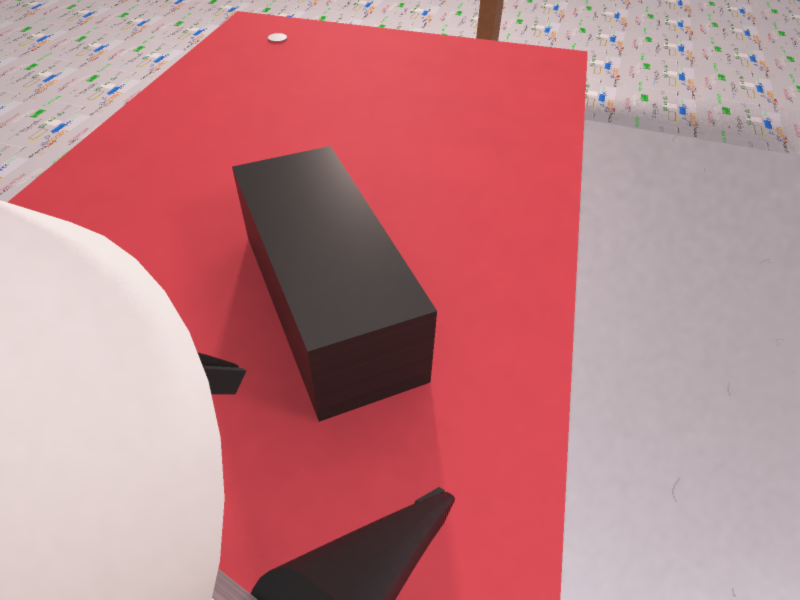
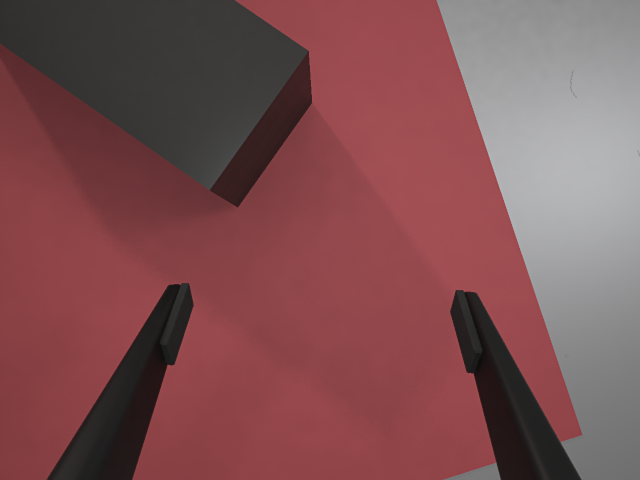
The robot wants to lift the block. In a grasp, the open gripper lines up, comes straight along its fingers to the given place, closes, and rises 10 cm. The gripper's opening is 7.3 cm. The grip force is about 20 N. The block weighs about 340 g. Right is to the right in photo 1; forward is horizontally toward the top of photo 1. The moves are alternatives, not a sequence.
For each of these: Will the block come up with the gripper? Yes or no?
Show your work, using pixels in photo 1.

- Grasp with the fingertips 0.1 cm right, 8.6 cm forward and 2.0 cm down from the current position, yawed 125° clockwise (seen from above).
Open fingertips: (269, 306) and (429, 264)
Their height above the table: 4.7 cm
Way in: clear.
The fingers overlap it by 0.8 cm from their tips.
Width at the pads: 5.5 cm
Once gripped, the pads press on it head-on.
Weight: about 340 g
Center of mass: (325, 268)
The pads can hold that.
Answer: Yes

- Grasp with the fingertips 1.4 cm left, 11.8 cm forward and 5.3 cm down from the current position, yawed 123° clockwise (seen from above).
Open fingertips: (259, 306) and (394, 268)
Their height above the table: 1.3 cm
Way in: clear.
The fingers overlap it by 5.1 cm from their tips.
Width at the pads: 5.4 cm
Once gripped, the pads press on it head-on.
Weight: about 340 g
Center of mass: (325, 268)
The pads can hold that.
Answer: Yes

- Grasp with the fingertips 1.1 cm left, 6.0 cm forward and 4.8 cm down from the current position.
Open fingertips: (261, 337) and (393, 412)
Their height above the table: 1.9 cm
Way in: clear.
The fingers overlap it by 2.4 cm from their tips.
They meet a corner or a slope.
That's too steep for friction to hold.
Answer: No
